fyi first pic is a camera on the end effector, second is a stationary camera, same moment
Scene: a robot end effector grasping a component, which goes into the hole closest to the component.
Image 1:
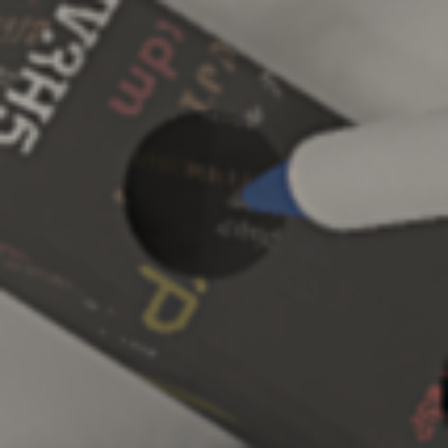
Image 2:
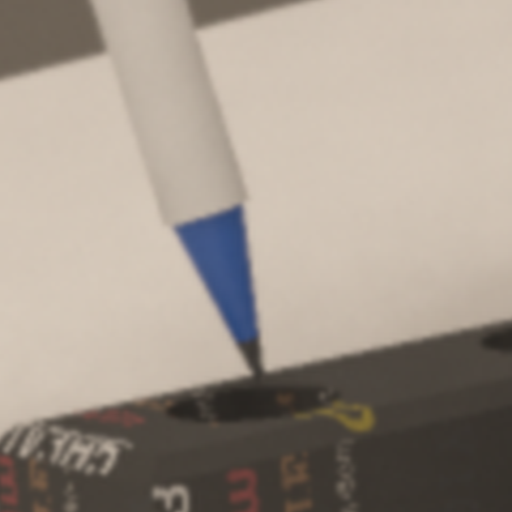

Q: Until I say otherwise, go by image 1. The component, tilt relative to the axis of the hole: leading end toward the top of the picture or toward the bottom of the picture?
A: down
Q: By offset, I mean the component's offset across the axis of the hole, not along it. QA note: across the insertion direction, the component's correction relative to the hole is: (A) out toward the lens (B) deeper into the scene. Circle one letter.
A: A
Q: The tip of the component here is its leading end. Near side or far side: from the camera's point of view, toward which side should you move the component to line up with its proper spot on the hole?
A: Near side
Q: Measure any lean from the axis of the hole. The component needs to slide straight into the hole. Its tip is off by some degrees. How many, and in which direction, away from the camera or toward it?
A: 3 degrees, away from the camera.
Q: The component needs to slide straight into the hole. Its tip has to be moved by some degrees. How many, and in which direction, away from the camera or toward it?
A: 3 degrees, toward the camera.
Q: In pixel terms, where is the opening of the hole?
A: (205, 195)
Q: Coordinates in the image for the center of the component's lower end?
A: (231, 201)
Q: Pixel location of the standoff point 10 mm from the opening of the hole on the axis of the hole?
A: (277, 211)
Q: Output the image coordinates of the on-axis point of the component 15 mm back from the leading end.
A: (341, 180)
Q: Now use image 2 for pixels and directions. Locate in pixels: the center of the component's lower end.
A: (260, 380)
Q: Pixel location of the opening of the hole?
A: (253, 403)
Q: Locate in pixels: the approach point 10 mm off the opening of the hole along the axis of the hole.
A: (241, 282)
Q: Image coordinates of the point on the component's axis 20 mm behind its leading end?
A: (185, 147)
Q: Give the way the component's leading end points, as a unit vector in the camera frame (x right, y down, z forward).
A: [0.31, 0.95, 0.05]
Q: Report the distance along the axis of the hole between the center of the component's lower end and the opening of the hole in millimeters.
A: 2 mm
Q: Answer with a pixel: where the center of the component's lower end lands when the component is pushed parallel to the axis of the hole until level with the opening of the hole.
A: (262, 400)
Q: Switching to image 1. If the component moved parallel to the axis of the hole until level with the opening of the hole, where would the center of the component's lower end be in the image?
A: (220, 198)
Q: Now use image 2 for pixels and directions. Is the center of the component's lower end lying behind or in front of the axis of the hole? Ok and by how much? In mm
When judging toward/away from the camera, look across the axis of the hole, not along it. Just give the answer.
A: behind, 1 mm
